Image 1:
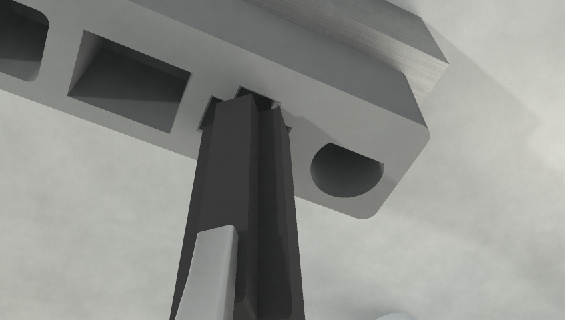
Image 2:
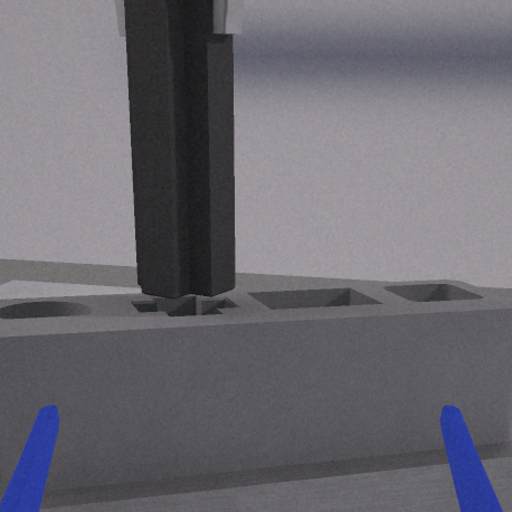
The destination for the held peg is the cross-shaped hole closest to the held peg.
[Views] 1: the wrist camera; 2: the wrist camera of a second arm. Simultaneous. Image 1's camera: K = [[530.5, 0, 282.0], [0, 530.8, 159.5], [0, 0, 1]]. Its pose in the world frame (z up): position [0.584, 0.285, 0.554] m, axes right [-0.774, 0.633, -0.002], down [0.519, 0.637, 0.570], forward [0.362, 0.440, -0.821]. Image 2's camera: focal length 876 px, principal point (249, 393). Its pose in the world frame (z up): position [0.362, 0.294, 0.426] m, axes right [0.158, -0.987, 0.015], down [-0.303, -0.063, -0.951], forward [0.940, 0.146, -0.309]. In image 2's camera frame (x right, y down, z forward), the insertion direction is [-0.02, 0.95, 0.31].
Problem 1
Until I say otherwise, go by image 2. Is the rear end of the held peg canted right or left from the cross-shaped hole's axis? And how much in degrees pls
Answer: Left, 1.2°
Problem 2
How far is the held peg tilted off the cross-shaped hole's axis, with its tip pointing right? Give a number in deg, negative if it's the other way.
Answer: 1.2
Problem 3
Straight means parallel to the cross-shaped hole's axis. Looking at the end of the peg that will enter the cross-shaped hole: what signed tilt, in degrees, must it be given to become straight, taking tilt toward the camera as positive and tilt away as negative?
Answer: 1.9°
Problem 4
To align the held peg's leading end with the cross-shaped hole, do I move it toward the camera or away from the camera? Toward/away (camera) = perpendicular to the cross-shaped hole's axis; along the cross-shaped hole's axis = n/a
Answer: Away
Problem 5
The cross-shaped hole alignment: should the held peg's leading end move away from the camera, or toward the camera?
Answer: Away
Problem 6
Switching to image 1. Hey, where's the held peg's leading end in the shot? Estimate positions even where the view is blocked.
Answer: (246, 131)
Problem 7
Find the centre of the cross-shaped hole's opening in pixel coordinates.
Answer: (244, 129)
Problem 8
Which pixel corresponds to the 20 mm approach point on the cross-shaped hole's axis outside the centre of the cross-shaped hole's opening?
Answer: (240, 155)
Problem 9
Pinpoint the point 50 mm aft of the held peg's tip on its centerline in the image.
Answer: (243, 205)
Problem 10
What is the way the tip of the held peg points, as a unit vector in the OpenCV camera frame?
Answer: [-0.03, -0.56, 0.83]
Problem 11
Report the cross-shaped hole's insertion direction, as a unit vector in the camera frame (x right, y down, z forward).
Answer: [0.00, -0.57, 0.82]
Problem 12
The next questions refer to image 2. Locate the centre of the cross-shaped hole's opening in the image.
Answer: (184, 304)
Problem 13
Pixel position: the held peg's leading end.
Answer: (186, 288)
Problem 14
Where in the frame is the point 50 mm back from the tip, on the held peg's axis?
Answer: (182, 146)
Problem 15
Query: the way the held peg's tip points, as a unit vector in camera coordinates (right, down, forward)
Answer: [0.00, 0.94, 0.34]
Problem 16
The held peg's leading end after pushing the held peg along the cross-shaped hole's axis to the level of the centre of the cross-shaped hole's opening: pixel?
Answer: (186, 306)
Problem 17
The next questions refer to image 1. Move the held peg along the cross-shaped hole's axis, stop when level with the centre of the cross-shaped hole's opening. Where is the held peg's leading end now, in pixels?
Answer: (247, 122)
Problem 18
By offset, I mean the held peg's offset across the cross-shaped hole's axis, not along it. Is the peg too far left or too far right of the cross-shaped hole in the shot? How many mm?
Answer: Right, 1.2 mm
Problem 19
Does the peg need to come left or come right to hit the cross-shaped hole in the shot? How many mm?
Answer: Left, 1.2 mm
